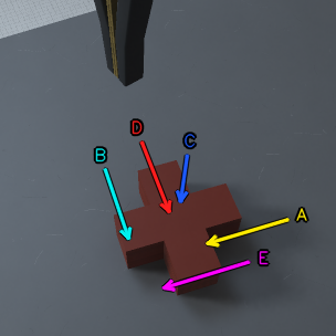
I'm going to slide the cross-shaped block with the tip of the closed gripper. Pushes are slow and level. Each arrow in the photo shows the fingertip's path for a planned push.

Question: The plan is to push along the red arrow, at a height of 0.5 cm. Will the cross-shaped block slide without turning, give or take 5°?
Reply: Yes
